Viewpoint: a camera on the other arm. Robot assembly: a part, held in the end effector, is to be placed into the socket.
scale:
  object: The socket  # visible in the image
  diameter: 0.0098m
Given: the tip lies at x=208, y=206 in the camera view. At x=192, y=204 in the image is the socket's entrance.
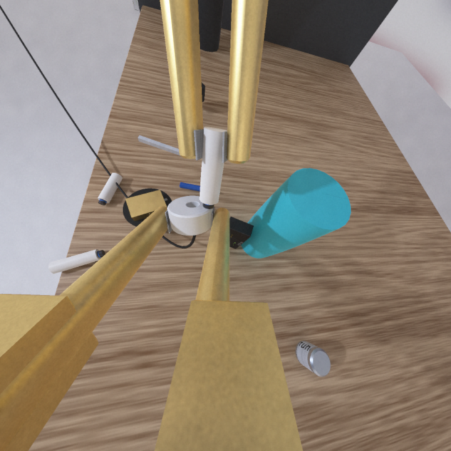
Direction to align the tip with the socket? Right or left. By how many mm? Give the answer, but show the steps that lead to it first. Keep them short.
Tip at x=208, y=206, socket at x=192, y=204
Gap along the axis ≈ 0.7 mm
Pushed straight in, it lands at x=208, y=206
Its miss has a component of 15.4 px right
Scale that way ≈ 1.32 px/mm
Offset = 15.4 / 1.32 = 11.7 mm
Answer: 11.7 mm left
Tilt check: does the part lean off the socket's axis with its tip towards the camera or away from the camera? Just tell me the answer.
away
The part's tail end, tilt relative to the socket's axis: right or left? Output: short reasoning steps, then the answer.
Tip at x=208, y=206
30 mm back along its center line: x=212, y=165
If it were straight, that would be at x=206, y=164
The difference has a component of 5.8 px right
At about 1.57 px/mm, that's 5.8 / 1.57 = 3.7 mm
Its tail end leans asin(3.7 / 30) = 7° that way, so its tip points left
Answer: right
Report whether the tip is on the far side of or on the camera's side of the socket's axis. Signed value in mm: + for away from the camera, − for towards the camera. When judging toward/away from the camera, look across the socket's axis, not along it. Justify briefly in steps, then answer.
Tip at x=208, y=206, socket at x=192, y=204
Gap along the axis ≈ 0.7 mm
Pushed straight in, it lands at x=208, y=206
Its miss has a component of 3.4 px towards the camera
Scale that way ≈ 0.63 px/mm
Offset = 3.4 / 0.63 = 5.4 mm
Answer: -5.4
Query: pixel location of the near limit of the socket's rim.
x=192, y=207
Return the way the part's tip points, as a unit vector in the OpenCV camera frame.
[-0.16, 0.78, 0.61]
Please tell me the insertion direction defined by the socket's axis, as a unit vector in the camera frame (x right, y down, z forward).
[-0.03, 0.81, 0.59]
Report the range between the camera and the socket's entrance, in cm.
12.3 cm
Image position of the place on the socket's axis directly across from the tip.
x=192, y=203
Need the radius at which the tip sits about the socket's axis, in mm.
12.9
